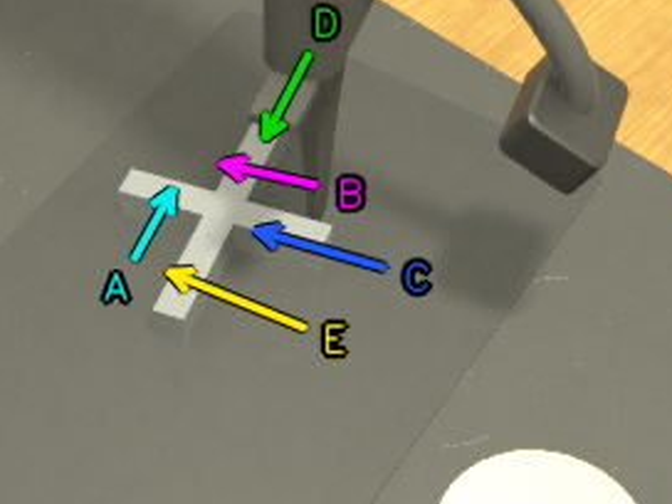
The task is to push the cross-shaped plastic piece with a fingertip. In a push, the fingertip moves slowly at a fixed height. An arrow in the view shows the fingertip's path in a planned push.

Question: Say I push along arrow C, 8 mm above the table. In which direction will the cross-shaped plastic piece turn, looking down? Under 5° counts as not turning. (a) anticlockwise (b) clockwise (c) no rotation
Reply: c
